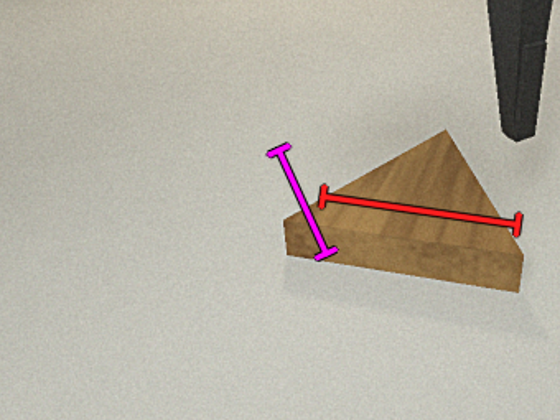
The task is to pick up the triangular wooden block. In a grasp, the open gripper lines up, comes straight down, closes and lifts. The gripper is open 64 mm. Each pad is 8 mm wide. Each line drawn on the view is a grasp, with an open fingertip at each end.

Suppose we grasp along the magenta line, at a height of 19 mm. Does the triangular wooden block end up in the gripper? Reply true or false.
false
